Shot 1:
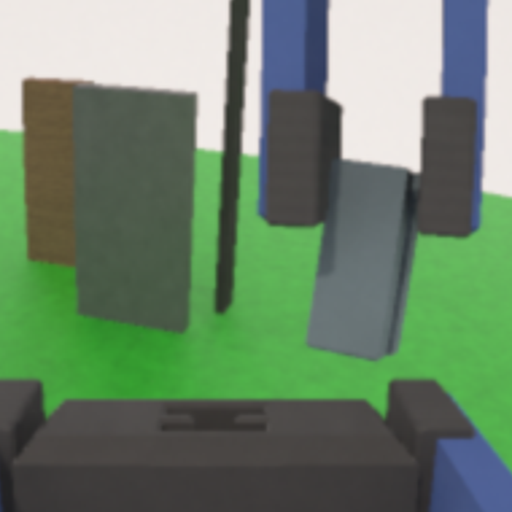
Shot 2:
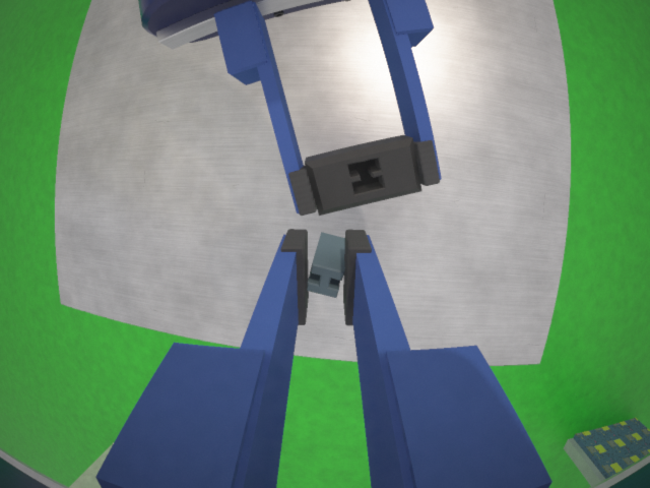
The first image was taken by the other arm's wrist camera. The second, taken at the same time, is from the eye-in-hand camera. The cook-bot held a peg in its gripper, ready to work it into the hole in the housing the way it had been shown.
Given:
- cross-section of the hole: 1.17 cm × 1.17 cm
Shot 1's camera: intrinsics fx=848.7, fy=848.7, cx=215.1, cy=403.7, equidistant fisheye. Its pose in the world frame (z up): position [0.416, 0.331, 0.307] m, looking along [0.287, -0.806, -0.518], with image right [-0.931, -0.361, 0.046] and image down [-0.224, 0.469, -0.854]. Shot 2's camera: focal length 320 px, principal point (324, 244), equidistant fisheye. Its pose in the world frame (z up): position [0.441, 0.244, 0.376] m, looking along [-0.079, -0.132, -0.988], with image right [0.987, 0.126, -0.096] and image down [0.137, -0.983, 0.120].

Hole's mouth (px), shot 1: (215, 416)
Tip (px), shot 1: (352, 351)
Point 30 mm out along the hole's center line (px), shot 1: (215, 146)
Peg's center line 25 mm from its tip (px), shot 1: (380, 172)
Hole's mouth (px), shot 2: (366, 176)
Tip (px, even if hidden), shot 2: (331, 246)
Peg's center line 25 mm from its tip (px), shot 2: (324, 280)
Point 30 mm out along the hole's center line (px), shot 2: (381, 197)
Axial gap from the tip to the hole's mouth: 3.5 mm
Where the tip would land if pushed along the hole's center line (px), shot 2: (331, 243)
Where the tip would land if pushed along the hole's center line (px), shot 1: (351, 375)
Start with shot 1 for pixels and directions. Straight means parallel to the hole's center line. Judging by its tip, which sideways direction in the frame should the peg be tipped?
Right
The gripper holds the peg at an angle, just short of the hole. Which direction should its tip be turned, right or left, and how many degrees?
Right, 7 degrees
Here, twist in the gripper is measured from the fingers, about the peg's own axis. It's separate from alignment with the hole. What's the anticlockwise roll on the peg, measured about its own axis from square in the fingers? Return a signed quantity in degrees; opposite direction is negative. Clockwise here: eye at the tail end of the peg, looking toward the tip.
-13
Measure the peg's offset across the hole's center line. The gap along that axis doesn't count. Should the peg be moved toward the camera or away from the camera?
toward the camera
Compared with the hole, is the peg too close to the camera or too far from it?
Too far
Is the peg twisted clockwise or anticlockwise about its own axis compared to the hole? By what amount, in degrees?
Clockwise, 27°
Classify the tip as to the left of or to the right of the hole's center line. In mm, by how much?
Right, 17.0 mm
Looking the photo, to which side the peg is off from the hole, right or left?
Right
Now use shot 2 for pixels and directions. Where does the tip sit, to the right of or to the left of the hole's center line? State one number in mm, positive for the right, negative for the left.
-20.5
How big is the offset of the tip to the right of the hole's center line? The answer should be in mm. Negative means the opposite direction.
-20.5
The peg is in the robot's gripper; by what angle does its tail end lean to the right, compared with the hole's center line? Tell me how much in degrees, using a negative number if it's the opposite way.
-7
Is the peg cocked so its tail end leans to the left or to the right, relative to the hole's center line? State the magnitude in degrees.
Left, 7°
